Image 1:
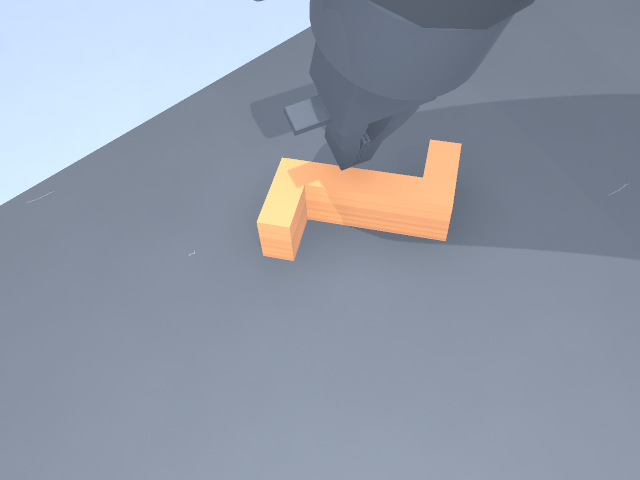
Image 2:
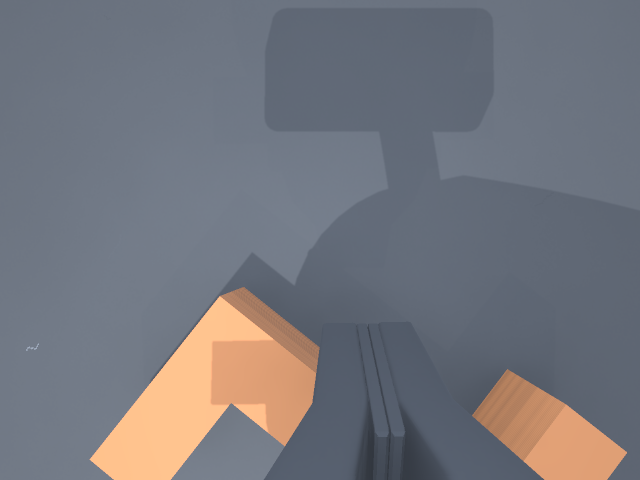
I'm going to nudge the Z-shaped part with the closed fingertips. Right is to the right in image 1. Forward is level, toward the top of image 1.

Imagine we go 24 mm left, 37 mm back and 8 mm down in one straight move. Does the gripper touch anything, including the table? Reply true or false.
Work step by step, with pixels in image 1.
Path of the gripper's tip: (347, 147) to (307, 204)
Height above the table: 37 mm to 29 mm
After 7 mm, a finger hits the Z-shaped part at (345, 176).
Answer: true
